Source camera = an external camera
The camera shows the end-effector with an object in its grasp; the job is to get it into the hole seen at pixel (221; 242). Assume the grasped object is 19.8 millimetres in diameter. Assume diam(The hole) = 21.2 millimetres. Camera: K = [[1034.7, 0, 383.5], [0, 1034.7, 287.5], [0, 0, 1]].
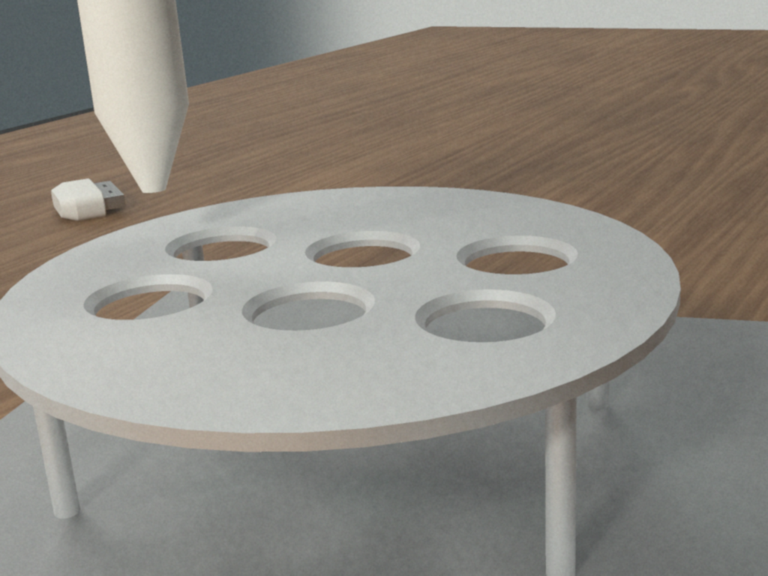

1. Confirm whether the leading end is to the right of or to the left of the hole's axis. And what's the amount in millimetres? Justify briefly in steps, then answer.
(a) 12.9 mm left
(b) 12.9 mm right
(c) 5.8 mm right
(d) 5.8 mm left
Leading end at [154, 190], hole at [221, 242]
Gap along the axis ≈ 12.9 mm
Pushed straight in, it lands at [161, 246]
Its miss has a component of 59.1 px to the left
Scale that way ≈ 4.58 px/mm
Offset = 59.1 / 4.58 = 12.9 mm
Answer: a

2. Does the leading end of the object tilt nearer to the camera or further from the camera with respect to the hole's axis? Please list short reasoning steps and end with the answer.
Leading end at [154, 190]
30 mm back along its center line: [134, 49]
If it were straight, that would be at [134, 50]
The difference has a component of 1.7 px further from the camera
At about 0.57 px/mm, that's 1.7 / 0.57 = 3.0 mm
Its back end leans asin(3.0 / 30) = 6° that way, so its leading end points nearer to the camera
Answer: nearer

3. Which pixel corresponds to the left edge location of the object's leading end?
[142, 192]

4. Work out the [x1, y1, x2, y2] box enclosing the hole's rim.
[173, 228, 268, 258]

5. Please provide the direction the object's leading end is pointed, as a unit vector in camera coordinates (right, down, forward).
[0.08, 0.96, 0.25]

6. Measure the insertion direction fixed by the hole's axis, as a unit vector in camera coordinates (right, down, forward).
[0.06, 0.94, 0.35]

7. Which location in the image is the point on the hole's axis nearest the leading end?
[214, 186]
